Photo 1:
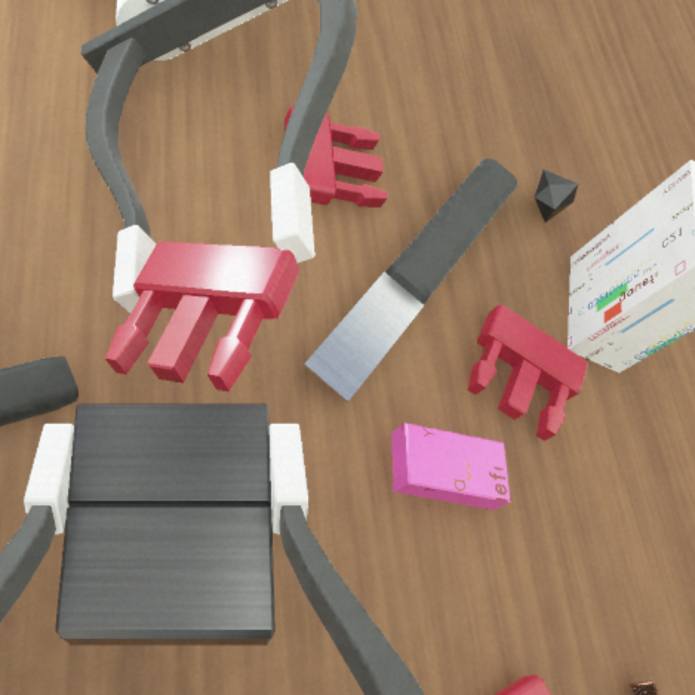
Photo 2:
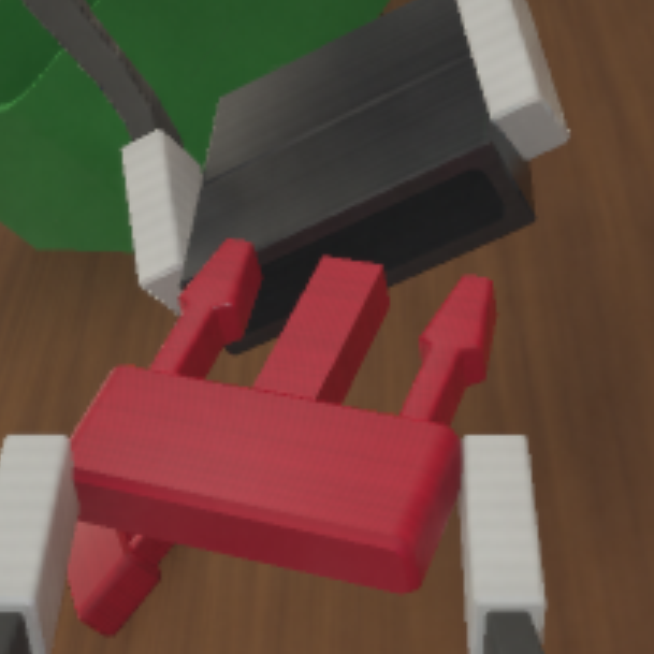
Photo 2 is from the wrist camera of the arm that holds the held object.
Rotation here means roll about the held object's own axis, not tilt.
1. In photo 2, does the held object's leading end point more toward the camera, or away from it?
away
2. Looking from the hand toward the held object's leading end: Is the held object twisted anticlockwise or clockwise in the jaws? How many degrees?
9 degrees anticlockwise
